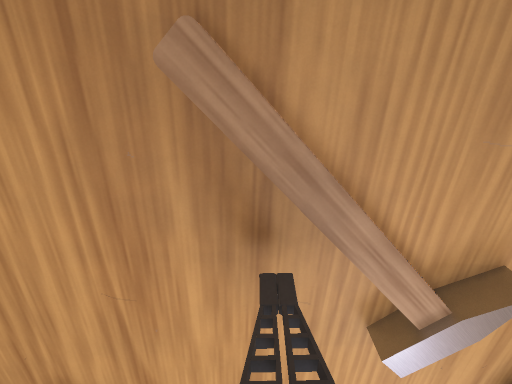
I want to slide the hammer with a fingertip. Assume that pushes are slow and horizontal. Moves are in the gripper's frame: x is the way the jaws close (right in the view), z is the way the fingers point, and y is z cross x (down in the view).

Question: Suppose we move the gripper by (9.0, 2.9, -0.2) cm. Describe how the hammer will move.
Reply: It slides, and turns clockwise by about 25° (seen from above).

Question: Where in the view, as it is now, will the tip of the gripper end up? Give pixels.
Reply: (423, 312)

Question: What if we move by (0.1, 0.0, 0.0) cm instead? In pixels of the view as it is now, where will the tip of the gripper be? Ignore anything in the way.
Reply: (277, 277)
